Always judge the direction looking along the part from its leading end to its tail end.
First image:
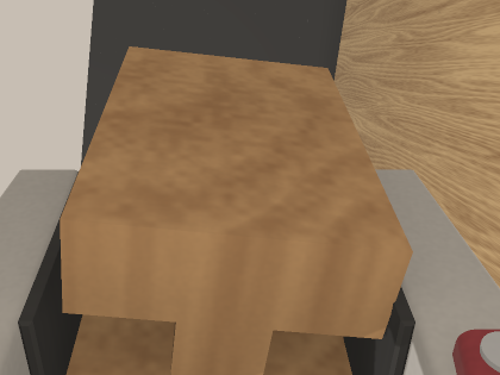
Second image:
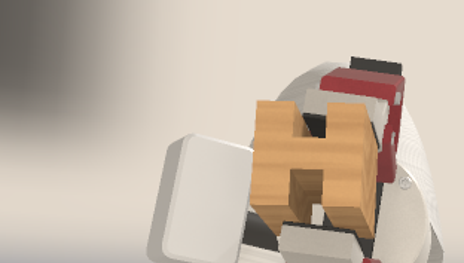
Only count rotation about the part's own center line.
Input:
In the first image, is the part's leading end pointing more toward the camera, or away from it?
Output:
Away
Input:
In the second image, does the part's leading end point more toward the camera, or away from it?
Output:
Toward
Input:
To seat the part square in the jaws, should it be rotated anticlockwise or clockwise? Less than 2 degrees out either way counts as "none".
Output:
Clockwise
